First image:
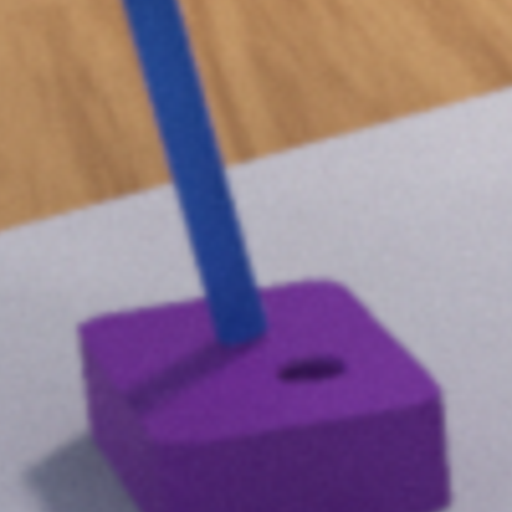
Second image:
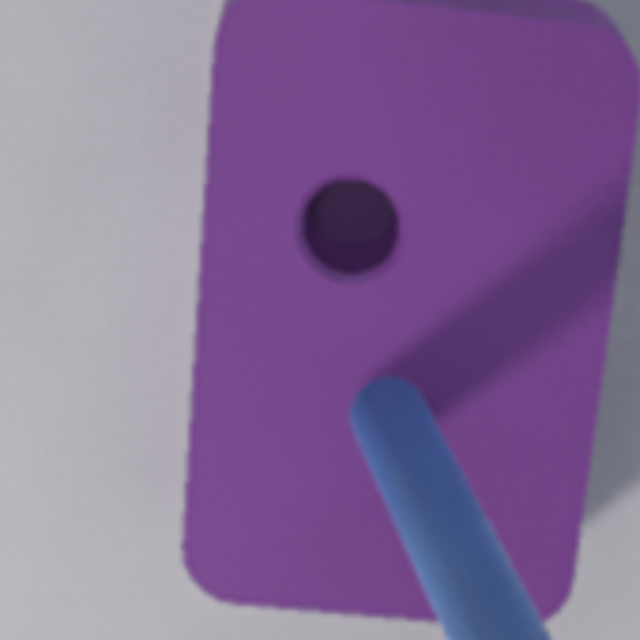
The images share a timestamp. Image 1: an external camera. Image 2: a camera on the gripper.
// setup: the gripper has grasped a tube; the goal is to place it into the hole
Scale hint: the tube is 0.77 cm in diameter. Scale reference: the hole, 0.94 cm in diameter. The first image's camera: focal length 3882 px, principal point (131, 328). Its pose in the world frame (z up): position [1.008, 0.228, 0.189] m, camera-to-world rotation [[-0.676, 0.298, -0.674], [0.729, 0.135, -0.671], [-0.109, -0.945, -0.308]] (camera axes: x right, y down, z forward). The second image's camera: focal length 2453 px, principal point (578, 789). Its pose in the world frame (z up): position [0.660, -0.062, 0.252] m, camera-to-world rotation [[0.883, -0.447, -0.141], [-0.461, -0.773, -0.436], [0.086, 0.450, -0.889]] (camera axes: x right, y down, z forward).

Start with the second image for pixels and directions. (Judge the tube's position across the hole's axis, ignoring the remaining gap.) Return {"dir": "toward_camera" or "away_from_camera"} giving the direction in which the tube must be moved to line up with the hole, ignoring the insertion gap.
{"dir": "toward_camera"}
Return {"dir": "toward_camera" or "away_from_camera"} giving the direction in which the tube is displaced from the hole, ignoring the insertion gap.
{"dir": "away_from_camera"}
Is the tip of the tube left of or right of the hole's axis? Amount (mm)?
2.9 mm right
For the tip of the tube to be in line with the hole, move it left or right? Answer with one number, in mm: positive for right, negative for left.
-2.9
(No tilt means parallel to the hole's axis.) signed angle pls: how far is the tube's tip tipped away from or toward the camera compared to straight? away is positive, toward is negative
-2.4°
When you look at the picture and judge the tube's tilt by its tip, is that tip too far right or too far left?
The tip is too far left.
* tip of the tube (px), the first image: (243, 333)
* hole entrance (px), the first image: (310, 369)
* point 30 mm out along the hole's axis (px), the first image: (289, 161)
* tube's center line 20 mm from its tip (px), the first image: (206, 203)
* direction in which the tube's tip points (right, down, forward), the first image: [0.26, 0.91, 0.31]
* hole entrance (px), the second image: (351, 228)
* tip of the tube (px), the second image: (388, 413)
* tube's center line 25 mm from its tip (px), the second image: (434, 509)
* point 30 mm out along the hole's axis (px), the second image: (352, 315)
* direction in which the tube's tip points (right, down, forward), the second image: [-0.24, -0.48, 0.85]
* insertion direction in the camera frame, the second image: [-0.09, -0.45, 0.89]
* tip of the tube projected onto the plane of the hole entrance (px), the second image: (387, 411)
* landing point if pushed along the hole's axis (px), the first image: (243, 338)
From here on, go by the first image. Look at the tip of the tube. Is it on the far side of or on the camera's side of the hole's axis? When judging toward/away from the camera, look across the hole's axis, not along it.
far side
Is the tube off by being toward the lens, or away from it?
Away from the lens, 16.3 mm.
